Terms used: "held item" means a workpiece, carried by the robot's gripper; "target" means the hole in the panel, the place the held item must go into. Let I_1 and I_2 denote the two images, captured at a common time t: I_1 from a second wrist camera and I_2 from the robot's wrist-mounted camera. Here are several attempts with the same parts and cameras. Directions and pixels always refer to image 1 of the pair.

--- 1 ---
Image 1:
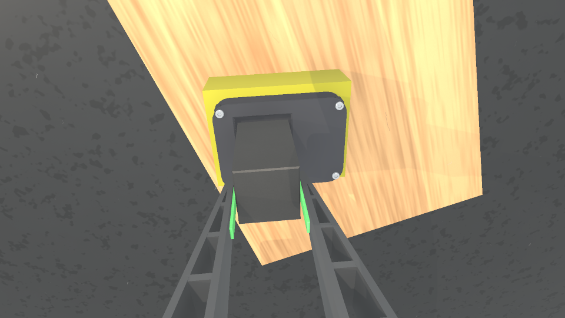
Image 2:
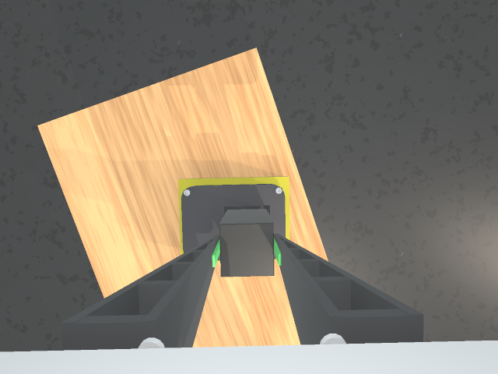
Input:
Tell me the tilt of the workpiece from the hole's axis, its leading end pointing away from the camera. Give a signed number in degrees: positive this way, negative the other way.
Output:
0

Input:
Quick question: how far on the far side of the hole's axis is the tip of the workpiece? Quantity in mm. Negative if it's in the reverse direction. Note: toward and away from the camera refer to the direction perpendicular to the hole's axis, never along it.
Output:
0

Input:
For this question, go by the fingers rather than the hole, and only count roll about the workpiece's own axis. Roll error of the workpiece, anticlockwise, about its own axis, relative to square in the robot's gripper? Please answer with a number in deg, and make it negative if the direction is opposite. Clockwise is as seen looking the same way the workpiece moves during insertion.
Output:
0

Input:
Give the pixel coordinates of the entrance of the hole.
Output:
(264, 142)

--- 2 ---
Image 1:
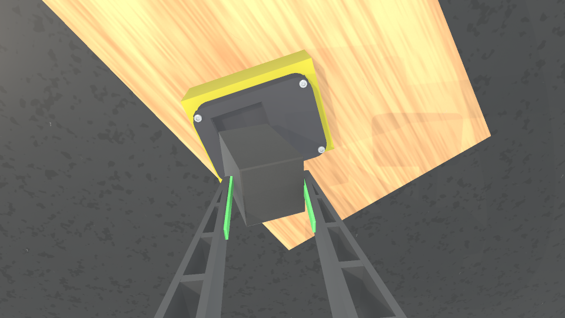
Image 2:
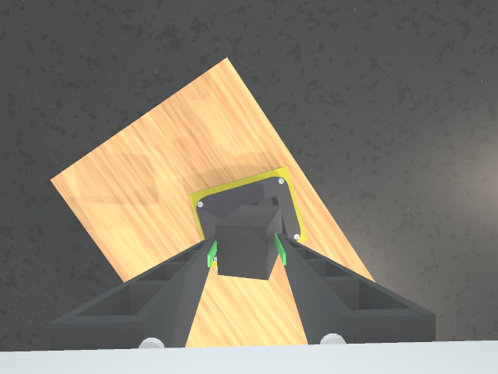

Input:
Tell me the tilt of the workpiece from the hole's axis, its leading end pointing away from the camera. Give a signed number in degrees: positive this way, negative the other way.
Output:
7

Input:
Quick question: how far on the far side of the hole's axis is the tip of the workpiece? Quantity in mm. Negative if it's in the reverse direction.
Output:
2

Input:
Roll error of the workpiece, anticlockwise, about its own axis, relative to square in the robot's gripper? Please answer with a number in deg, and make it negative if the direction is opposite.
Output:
1

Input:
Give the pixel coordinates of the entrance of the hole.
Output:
(245, 133)
